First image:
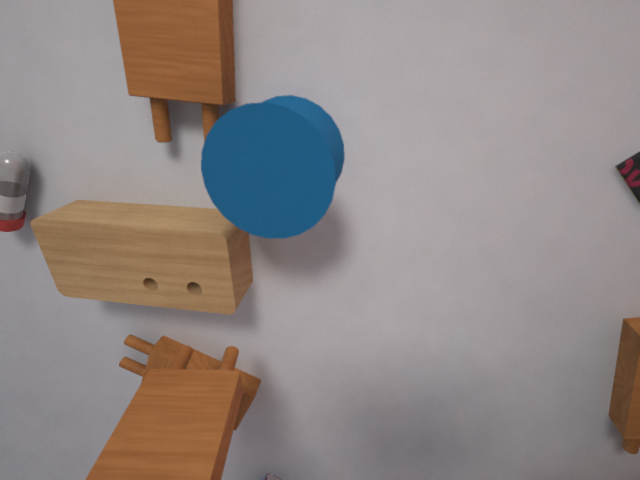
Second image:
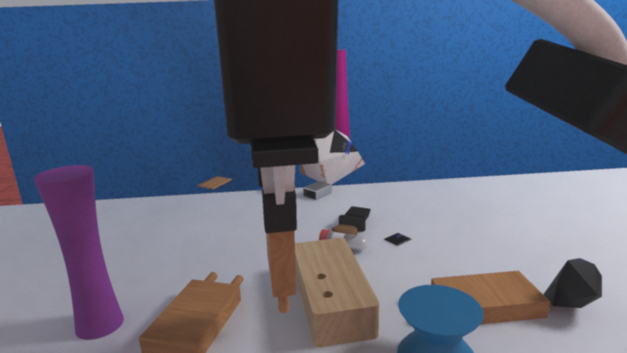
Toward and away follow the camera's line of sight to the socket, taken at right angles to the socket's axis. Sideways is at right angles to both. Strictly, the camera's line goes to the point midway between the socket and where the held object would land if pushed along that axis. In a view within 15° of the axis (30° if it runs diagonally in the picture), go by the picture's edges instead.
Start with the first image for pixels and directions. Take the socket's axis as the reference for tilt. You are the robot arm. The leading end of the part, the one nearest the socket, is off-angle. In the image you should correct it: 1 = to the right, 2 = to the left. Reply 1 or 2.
1
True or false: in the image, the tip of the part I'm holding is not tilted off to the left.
False
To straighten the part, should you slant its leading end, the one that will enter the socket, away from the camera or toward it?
toward
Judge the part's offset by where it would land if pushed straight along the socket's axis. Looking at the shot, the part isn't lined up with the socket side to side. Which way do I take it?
Left
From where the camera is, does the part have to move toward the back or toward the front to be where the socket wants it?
front
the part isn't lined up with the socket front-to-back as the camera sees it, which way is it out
back, away from the camera
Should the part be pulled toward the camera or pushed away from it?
pulled
